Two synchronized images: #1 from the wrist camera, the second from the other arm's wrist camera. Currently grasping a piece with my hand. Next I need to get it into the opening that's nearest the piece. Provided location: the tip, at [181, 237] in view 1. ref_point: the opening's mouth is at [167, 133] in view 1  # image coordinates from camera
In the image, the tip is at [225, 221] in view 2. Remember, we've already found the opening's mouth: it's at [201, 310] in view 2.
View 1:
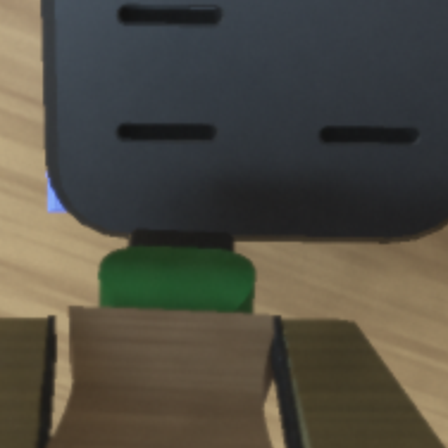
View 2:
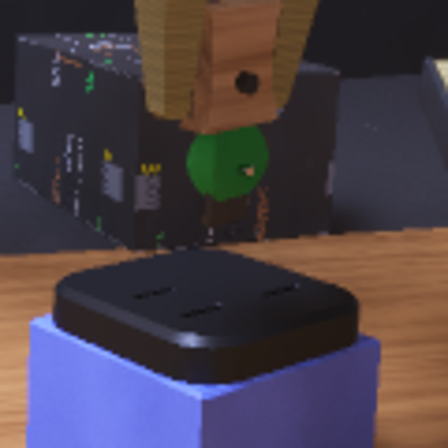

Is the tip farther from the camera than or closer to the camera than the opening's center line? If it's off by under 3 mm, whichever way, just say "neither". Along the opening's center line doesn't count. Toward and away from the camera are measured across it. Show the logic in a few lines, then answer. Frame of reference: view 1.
View 1: tip at [181, 237], opening at [167, 133]
View 2: tip at [225, 221], opening at [201, 310]
Let g be the gap along the axis, d the offset away from view 1's camera, and s the offset to the right in view 1
s ≈ 1.3 mm
In view 1 it looks 11.7 mm out along the axis: 0.39 g + 0.92 d - 0.01 s = 11.7
In view 2 it looks 18.8 mm out along the axis: 0.95 g - 0.21 d + 0.24 s = 18.8
Solving: g = 20.4 mm, d = 4.1 mm
=> Farther

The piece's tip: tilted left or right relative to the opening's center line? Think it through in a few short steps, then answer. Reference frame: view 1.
Tip at [181, 237]
30 mm back along its center line: [168, 393]
If it were straight, that would be at [187, 384]
The difference has a component of 19.6 px left
At about 10.62 px/mm, that's 19.6 / 10.62 = 1.8 mm
Its rear end leans asin(1.8 / 30) = 3° that way, so its tip points right
=> Right

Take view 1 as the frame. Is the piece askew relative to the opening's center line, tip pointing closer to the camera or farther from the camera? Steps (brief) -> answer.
Tip at [181, 237]
30 mm back along its center line: [168, 393]
If it were straight, that would be at [187, 384]
The difference has a component of 8.8 px farther from the camera
At about 8.74 px/mm, that's 8.8 / 8.74 = 1.0 mm
Its rear end leans asin(1.0 / 30) = 2° that way, so its tip points closer to the camera
=> Closer

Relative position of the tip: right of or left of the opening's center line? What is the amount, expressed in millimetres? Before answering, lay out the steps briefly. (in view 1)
Tip at [181, 237], opening at [167, 133]
Gap along the axis ≈ 20.4 mm
Pushed straight in, it lands at [178, 162]
Its miss has a component of 10.5 px right
Scale that way ≈ 7.99 px/mm
Offset = 10.5 / 7.99 = 1.3 mm
=> 1.3 mm right
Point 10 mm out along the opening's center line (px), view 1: [168, 166]
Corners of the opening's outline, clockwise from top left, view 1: [119, 124], [215, 126], [215, 141], [118, 140]
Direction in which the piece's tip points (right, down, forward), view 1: [0.08, -0.58, 0.81]
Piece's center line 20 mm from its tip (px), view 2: [229, 129]
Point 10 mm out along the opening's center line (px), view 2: [204, 265]
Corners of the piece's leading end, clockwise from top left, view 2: [203, 225], [240, 215], [246, 217], [209, 227]
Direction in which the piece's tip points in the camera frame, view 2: [0.00, 0.97, 0.24]
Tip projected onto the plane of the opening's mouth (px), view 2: [220, 314]
